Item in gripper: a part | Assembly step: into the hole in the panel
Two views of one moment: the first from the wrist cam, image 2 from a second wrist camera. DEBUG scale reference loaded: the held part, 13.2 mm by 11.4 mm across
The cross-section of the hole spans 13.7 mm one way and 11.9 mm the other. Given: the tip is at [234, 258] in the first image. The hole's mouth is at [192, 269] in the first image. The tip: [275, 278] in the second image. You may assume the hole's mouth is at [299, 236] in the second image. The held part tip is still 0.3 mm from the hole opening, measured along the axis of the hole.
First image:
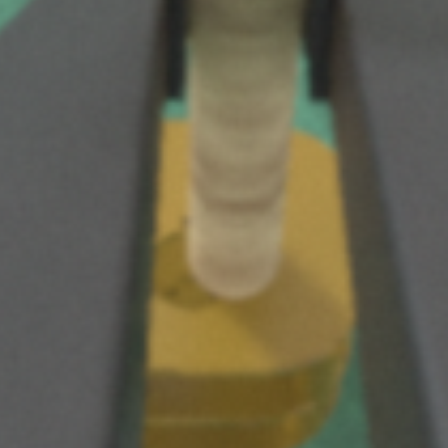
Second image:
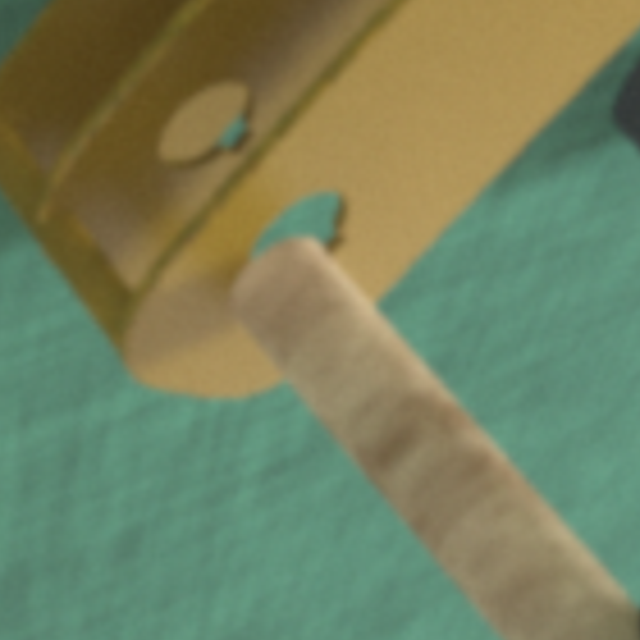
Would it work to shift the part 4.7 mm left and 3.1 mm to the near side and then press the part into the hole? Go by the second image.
Not yet. That move goes the wrong way. Move the part 4.7 mm right and 3.1 mm to the near side. Then guide it straight in.

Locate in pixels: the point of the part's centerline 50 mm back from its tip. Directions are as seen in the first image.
[244, 44]

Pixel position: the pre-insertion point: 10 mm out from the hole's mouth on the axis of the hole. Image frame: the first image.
[194, 233]

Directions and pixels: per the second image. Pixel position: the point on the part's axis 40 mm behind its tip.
[517, 562]

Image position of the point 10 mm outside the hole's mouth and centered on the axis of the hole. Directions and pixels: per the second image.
[356, 303]

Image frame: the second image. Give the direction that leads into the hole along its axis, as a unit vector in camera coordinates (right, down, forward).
[-0.63, -0.73, 0.28]

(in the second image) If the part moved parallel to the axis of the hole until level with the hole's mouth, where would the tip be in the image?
[273, 276]

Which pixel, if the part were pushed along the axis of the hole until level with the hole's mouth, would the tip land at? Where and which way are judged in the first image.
[234, 259]
